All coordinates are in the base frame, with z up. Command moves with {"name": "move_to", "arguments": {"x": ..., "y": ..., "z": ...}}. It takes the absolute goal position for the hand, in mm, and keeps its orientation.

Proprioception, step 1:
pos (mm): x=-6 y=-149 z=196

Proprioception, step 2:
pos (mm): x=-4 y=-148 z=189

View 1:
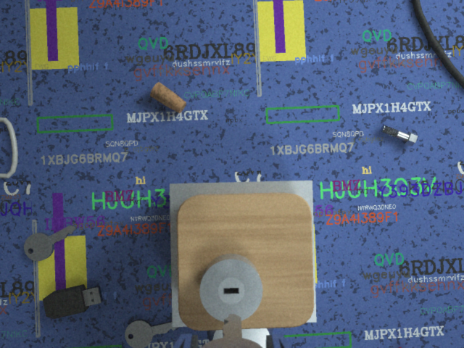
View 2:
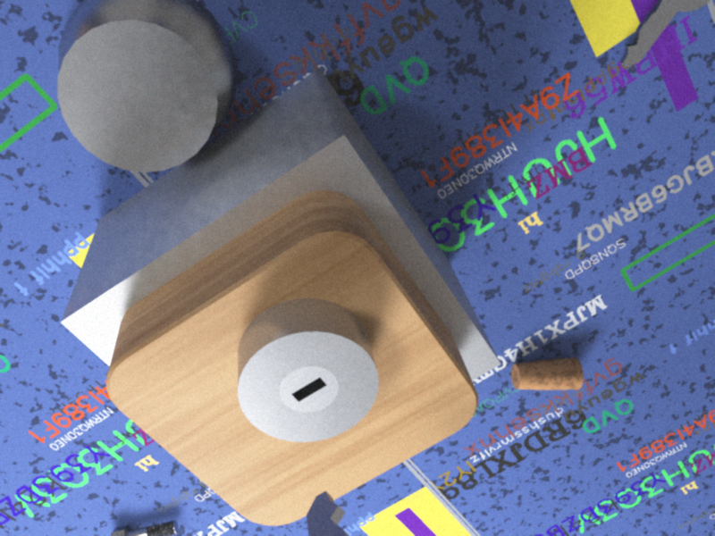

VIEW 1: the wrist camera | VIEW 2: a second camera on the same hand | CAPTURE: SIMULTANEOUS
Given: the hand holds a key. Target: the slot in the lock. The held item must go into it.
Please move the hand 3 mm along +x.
{"name": "move_to", "arguments": {"x": -1, "y": -148, "z": 189}}
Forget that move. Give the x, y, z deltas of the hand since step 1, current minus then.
x=2 y=1 z=-7
